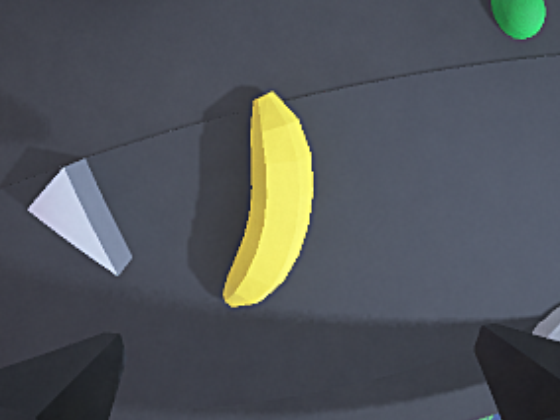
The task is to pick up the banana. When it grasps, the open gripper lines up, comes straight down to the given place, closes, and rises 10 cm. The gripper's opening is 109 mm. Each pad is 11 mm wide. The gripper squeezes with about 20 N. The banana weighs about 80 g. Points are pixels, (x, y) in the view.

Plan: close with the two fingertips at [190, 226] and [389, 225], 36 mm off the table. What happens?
The fingers miss it, and close on air.
